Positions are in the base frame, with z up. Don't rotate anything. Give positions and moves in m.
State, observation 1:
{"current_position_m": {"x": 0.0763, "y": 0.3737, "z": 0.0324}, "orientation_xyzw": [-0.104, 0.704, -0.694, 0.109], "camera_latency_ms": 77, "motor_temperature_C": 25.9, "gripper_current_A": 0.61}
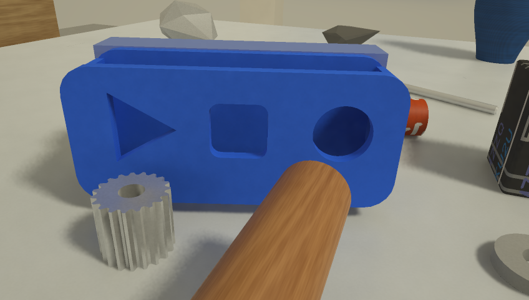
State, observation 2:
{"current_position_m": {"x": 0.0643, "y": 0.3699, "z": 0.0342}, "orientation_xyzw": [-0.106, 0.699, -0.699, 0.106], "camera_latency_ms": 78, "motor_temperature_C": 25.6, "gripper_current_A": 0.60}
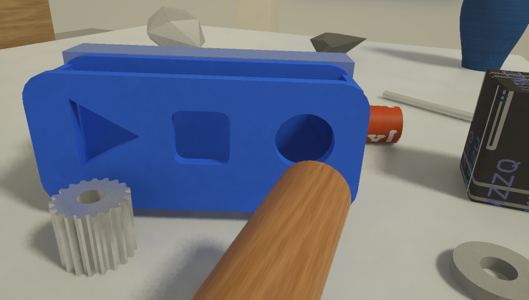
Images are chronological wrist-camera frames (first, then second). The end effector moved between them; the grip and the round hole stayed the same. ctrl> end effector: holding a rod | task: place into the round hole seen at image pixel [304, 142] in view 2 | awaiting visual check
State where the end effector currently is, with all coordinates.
{"x": 0.0643, "y": 0.3699, "z": 0.0342}
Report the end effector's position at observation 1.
{"x": 0.0763, "y": 0.3737, "z": 0.0324}
